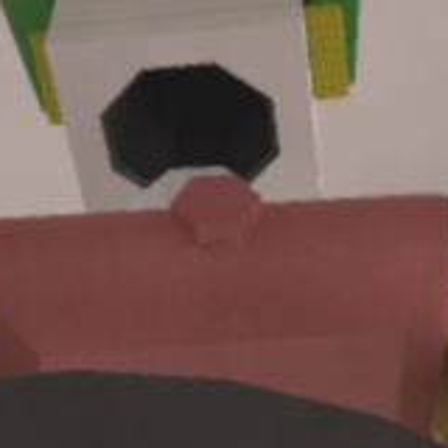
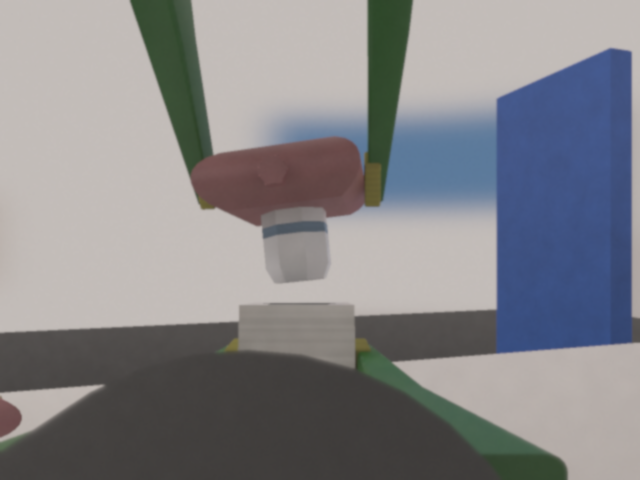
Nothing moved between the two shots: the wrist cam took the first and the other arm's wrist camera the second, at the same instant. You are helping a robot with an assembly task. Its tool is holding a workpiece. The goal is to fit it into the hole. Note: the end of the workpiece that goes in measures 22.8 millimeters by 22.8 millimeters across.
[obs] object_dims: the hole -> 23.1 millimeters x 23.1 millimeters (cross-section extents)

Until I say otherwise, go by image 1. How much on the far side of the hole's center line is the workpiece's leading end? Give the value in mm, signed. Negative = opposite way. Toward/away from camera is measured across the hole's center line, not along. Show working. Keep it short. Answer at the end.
Image 1: tip at [196, 217], hole at [190, 135]
Image 2: tip at [300, 280], hole at [299, 303]
Let g be the gap along the axis, d the offset away from image 1's camera, and s the offset to the right in image 1
s ≈ 1.5 mm
In image 1 it looks 11.7 mm out along the axis: 0.61 g + 0.79 d - 0.01 s = 11.7
In image 2 it looks 8.2 mm out along the axis: 1.0 g + 0.02 d + 0.01 s = 8.2
Solving: g = 8.0 mm, d = 8.6 mm
Answer: 8.6
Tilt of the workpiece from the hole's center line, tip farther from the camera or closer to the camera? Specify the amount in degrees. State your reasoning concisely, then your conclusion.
If it were straight, the workpiece would be seen about 41° from end-on
It's seen about 41° from end-on
Its rear end leans 41 - 41 = 0°
Answer: 0°
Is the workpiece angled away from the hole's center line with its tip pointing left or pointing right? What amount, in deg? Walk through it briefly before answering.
Tip at [196, 217]
30 mm back along its center line: [213, 372]
If it were straight, that would be at [188, 375]
The difference has a component of 24.8 px right
At about 8.01 px/mm, that's 24.8 / 8.01 = 3.1 mm
Its rear end leans asin(3.1 / 30) = 6° that way, so its tip points left
Answer: left, 6°
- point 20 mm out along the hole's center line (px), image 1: [185, 227]
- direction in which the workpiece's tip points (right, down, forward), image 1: [-0.12, -0.54, 0.83]
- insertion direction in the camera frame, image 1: [-0.02, -0.55, 0.83]
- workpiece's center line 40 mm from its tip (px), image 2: [289, 174]
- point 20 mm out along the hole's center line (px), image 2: [299, 246]
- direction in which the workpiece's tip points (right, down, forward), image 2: [0.11, 0.99, -0.11]
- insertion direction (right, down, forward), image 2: [0.00, 0.99, -0.11]
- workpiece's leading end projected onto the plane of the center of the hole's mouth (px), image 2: [300, 303]
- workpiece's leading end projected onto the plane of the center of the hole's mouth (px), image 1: [198, 181]
